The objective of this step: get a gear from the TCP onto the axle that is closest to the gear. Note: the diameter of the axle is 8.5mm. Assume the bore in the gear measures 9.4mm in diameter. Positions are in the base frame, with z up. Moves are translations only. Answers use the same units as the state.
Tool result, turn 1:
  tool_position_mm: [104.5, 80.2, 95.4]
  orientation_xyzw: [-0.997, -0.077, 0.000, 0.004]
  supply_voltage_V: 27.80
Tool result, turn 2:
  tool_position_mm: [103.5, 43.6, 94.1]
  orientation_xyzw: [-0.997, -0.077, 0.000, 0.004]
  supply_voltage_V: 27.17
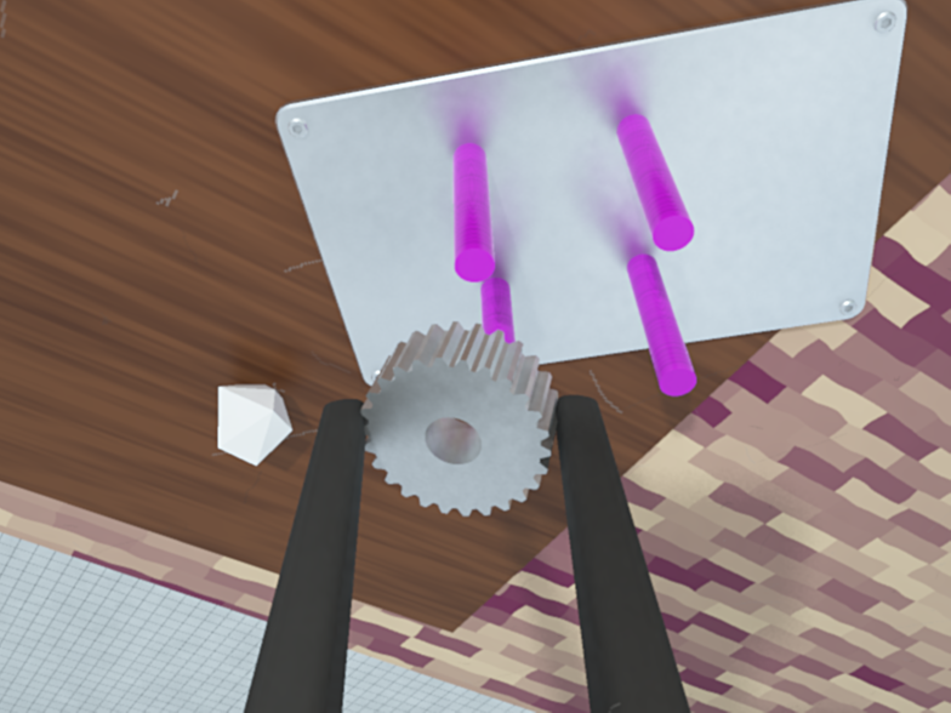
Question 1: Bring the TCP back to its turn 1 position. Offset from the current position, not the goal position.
[1.0, 36.6, 1.3]

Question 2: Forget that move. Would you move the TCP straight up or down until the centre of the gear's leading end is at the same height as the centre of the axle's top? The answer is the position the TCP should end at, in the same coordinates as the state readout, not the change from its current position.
[103.5, 43.6, 54.7]
